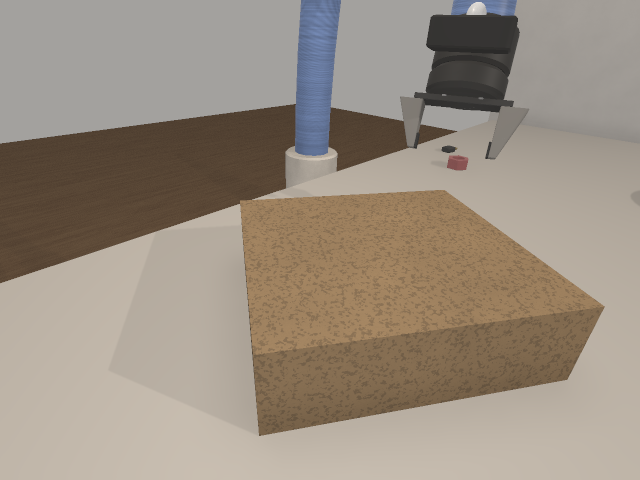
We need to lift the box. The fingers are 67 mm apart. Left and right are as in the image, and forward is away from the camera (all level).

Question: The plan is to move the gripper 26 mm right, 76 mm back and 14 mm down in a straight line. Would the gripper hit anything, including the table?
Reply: No
